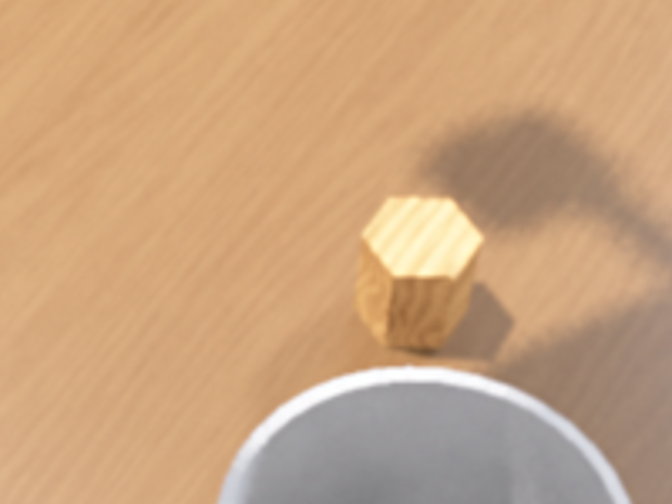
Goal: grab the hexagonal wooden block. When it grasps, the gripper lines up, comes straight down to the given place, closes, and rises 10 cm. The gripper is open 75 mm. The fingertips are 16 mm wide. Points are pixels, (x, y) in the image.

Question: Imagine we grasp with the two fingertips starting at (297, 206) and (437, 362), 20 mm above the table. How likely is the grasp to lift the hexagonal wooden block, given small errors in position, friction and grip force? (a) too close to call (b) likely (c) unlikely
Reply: a
